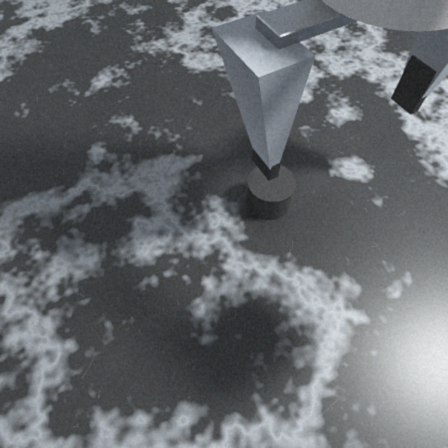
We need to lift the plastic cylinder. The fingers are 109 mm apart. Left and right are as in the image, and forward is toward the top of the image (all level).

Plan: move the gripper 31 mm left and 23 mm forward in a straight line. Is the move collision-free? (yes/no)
yes
